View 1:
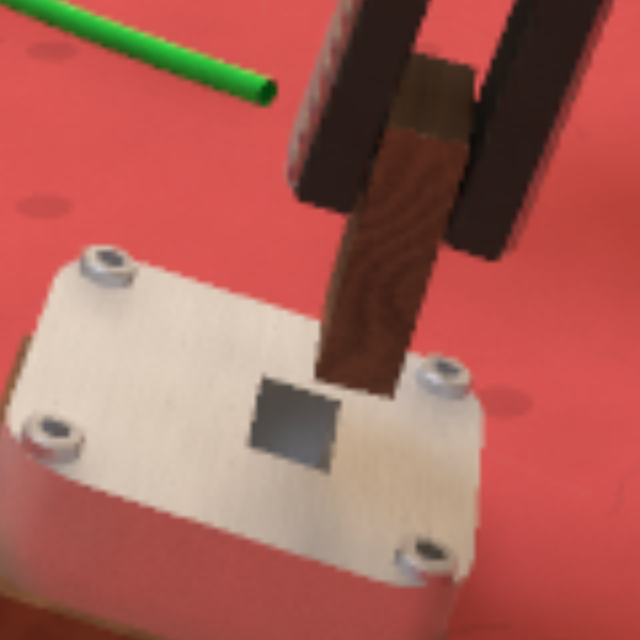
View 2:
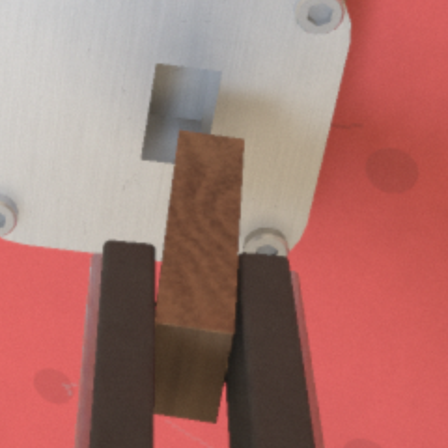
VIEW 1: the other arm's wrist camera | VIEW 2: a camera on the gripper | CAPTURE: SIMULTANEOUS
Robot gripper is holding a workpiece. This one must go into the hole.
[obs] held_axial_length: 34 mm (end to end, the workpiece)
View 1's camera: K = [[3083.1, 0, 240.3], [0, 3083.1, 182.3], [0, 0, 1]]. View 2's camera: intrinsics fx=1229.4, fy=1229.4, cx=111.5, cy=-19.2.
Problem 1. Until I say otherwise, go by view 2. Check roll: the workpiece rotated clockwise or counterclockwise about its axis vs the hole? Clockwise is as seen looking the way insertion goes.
counterclockwise

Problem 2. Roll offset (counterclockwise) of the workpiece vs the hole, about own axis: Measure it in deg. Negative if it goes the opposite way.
+2

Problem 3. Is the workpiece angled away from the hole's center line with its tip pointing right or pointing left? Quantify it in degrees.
right, 6°

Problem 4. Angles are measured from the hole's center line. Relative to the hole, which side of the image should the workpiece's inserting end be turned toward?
Left

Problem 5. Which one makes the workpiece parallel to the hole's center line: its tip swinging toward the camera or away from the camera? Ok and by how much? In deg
away, 7°

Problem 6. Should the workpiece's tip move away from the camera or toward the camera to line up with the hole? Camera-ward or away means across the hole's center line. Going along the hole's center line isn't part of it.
toward

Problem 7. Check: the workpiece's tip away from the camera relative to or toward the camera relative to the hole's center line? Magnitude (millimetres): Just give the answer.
away, 2 mm

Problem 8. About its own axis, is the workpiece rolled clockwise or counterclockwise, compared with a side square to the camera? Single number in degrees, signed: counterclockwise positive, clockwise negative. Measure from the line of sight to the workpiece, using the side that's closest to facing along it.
-3
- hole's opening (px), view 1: x=294, y=423
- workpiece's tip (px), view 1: x=358, y=347
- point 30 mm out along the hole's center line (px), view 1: x=379, y=197
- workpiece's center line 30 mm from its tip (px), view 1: x=423, y=125
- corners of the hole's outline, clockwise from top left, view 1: x=261, y=375, x=341, y=401, x=329, y=473, x=246, y=446
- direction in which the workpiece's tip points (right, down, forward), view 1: [-0.21, 0.81, 0.55]
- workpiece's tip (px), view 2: x=205, y=177
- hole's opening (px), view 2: x=180, y=116
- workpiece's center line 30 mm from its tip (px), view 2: x=188, y=348
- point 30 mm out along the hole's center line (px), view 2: x=183, y=243
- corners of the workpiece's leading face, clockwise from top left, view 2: x=179, y=129, x=244, y=138, x=229, y=224, x=167, y=215
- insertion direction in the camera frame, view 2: [0.04, -0.43, 0.90]
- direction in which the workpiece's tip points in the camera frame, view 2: [0.13, -0.54, 0.83]
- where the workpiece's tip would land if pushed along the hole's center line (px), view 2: x=202, y=129
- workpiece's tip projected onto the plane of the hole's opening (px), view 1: x=323, y=440

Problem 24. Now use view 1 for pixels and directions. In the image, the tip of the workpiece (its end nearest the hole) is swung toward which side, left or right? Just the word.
right

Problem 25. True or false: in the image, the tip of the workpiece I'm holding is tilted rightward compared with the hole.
True
